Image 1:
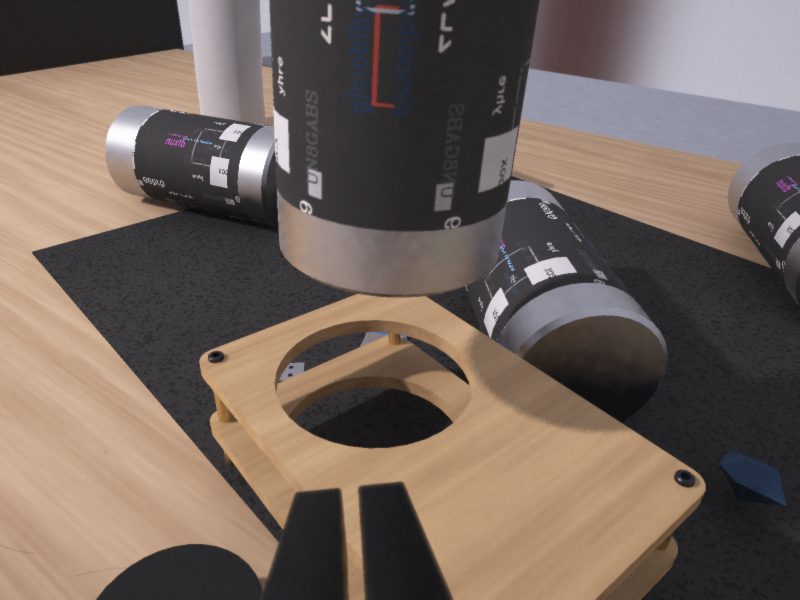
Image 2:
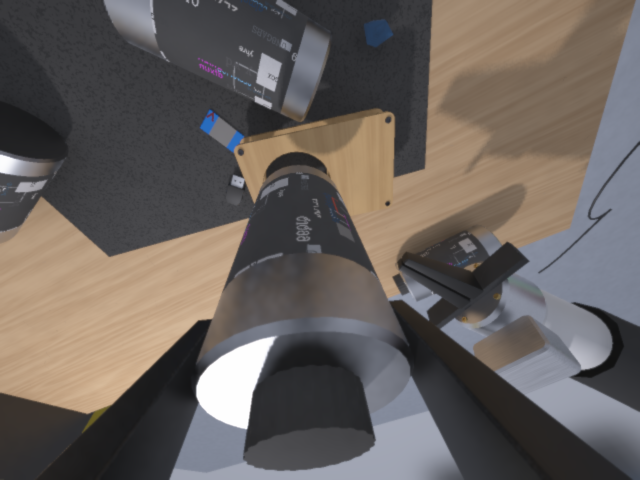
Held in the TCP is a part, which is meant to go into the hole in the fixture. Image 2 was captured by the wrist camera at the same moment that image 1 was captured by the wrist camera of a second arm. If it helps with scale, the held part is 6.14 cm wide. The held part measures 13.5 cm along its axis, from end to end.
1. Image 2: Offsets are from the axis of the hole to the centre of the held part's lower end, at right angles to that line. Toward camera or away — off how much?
4 mm toward the camera.
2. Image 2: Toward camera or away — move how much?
4 mm away from the camera.
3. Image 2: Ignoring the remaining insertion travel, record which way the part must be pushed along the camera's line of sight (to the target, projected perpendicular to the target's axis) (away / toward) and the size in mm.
Away, 4 mm
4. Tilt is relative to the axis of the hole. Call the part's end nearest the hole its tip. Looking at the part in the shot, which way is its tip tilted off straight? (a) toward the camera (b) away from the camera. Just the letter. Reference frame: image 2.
b
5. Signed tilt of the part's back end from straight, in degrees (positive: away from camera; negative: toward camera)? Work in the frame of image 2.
-2°
